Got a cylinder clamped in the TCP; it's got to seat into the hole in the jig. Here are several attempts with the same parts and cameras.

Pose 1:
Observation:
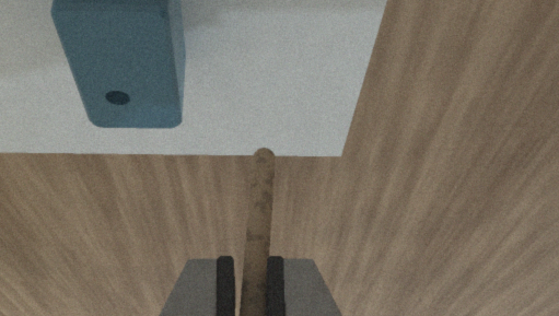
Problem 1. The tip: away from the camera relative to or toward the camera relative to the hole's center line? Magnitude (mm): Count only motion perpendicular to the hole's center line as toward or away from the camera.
6 mm toward
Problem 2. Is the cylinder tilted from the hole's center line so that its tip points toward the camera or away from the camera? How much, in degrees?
3° away
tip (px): (264, 149)
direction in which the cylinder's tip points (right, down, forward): [0.07, -0.86, 0.51]

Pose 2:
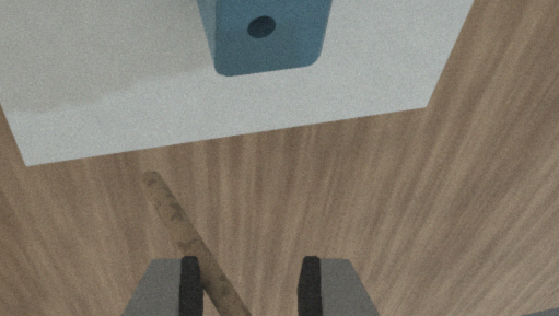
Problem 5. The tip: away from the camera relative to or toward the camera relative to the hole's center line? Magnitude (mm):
20 mm away
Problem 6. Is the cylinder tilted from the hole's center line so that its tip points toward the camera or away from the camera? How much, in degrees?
5° away
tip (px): (146, 174)
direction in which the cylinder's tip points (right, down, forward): [-0.50, -0.67, 0.54]
